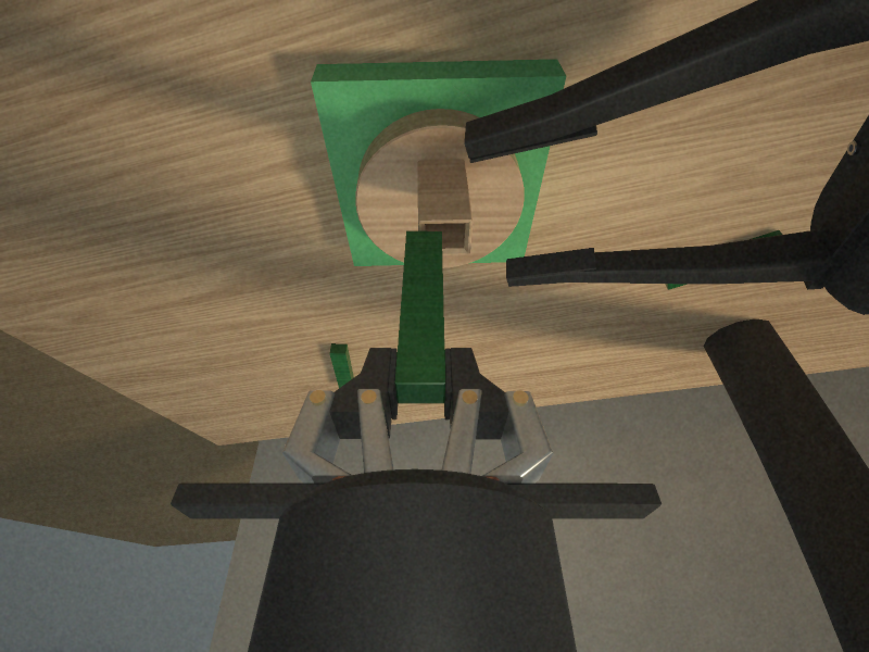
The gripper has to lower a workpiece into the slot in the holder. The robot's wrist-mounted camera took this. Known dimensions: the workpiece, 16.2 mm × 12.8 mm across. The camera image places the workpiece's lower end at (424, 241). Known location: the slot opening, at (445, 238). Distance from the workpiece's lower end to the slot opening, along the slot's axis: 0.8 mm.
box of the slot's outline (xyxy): [425, 225, 465, 251]
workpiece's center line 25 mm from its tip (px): (423, 277)
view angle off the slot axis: 41 degrees
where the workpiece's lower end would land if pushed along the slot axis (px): (424, 240)
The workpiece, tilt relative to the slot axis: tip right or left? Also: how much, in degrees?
1 degree right
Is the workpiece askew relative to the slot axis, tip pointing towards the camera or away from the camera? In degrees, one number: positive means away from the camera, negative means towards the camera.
5
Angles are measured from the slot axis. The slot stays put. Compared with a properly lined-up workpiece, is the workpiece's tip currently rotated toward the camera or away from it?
The tip is rotated 5° away from the camera.
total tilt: 5 degrees
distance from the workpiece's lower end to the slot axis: 9.9 mm
